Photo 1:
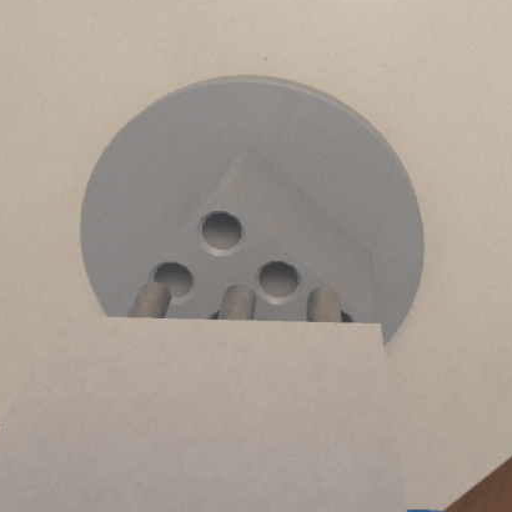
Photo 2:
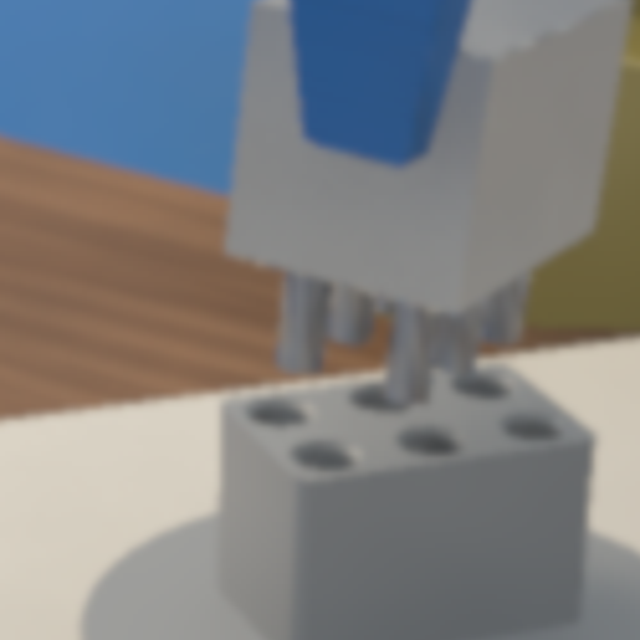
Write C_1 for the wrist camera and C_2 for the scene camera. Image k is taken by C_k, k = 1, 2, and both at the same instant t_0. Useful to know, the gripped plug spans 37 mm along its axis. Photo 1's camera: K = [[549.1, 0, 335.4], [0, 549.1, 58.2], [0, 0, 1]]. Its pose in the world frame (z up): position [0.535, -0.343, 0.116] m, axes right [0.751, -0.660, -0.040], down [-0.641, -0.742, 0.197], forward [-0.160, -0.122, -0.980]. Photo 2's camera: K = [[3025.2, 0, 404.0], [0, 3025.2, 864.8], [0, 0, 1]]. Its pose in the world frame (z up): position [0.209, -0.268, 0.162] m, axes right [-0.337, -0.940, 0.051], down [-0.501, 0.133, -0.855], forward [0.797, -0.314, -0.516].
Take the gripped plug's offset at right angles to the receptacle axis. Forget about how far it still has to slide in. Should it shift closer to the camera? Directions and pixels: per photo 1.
No
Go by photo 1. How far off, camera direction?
1 mm too close to the camera.
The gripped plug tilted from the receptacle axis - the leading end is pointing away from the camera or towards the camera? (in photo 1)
towards
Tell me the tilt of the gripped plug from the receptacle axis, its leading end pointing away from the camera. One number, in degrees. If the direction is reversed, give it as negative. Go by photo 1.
-2
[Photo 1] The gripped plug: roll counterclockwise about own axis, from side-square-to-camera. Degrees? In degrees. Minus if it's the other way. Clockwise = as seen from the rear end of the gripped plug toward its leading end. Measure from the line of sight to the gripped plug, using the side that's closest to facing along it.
9
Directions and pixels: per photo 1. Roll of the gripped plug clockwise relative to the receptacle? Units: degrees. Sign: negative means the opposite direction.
-40
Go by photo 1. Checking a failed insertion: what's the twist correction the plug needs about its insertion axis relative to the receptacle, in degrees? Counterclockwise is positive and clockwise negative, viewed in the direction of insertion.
-40°
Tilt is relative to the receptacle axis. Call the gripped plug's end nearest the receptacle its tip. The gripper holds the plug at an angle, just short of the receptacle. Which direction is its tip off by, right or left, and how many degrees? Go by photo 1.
Left, 5 degrees
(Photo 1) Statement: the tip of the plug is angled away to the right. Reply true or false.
false
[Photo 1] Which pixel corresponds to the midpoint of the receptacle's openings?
[252, 306]
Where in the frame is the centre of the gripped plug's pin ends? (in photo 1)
[239, 333]
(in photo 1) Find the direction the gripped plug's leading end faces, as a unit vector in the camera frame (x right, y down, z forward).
[-0.02, -0.26, 0.97]
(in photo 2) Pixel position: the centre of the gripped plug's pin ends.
[400, 351]
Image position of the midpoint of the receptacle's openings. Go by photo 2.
[407, 419]
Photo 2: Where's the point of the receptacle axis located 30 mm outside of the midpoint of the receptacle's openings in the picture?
[423, 140]
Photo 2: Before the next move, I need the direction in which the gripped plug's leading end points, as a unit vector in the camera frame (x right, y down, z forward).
[-0.13, 0.87, 0.48]
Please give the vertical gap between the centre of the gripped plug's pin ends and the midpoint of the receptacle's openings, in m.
0.008
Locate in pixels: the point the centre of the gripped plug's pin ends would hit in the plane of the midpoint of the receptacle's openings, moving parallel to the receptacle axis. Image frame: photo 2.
[397, 419]
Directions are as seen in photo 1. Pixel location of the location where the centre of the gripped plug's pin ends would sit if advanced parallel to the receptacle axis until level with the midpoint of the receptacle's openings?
[249, 301]
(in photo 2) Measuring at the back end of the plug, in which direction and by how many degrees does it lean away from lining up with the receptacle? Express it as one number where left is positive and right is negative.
-5°
